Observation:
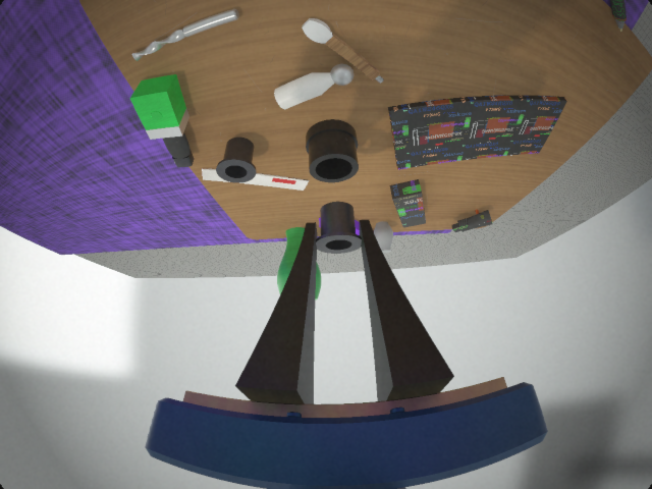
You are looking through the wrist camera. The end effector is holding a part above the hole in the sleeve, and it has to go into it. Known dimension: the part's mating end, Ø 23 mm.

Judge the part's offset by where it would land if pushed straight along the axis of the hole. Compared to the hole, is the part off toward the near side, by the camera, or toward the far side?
Toward the far side, 7 mm.
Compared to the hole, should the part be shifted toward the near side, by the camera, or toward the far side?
Toward the near side, 7 mm.
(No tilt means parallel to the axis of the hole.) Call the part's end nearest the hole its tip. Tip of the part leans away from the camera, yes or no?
Yes
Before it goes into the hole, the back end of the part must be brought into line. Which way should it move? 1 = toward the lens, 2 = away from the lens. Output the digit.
2
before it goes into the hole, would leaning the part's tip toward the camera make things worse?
no
